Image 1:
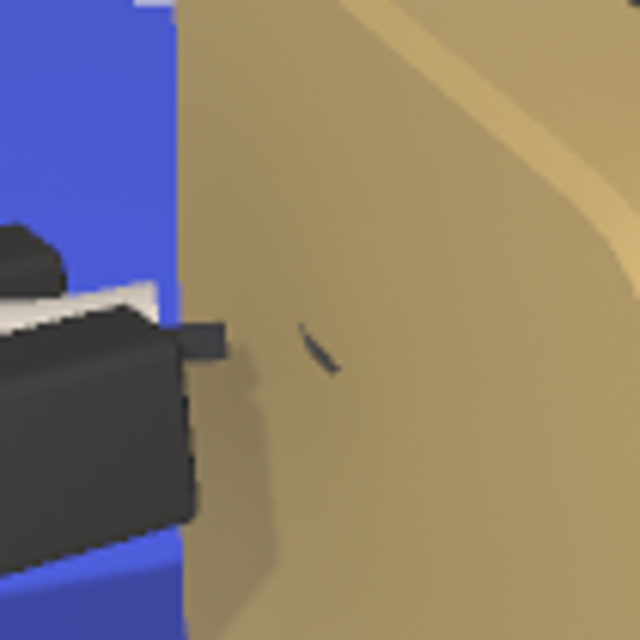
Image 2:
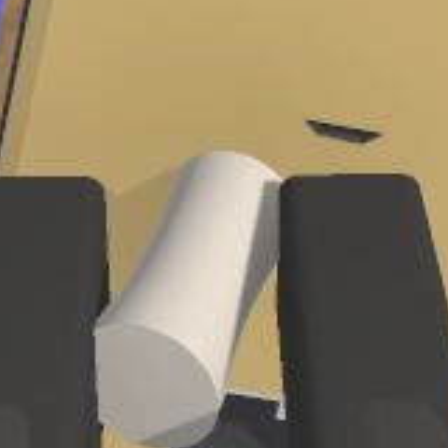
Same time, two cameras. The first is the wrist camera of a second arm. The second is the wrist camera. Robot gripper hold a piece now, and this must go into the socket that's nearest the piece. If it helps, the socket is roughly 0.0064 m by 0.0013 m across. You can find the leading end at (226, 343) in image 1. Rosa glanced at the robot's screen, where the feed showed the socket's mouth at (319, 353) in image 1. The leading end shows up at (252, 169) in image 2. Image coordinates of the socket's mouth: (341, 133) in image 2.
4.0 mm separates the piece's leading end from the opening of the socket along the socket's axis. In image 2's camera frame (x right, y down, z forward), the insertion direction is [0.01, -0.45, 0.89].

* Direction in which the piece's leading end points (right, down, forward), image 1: [0.98, -0.07, 0.20]
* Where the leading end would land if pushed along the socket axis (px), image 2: (249, 139)
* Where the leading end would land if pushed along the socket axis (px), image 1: (275, 330)

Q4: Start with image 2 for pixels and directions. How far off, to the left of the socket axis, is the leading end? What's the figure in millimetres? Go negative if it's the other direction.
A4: 7.6

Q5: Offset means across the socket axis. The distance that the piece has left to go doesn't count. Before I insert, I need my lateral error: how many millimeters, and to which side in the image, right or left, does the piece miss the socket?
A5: 7.6 mm, left

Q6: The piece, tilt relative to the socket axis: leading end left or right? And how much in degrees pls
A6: Right, 18°

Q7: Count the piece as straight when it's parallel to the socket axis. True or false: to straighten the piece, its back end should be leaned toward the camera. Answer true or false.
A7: false

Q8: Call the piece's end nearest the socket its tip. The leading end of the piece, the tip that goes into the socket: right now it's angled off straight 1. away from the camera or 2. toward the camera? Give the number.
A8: 1

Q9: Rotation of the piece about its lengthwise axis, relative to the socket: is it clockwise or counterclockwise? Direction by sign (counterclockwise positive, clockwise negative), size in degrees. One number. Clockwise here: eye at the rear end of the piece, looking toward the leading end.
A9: -1

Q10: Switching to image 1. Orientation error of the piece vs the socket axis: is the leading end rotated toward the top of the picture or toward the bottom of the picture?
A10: Down
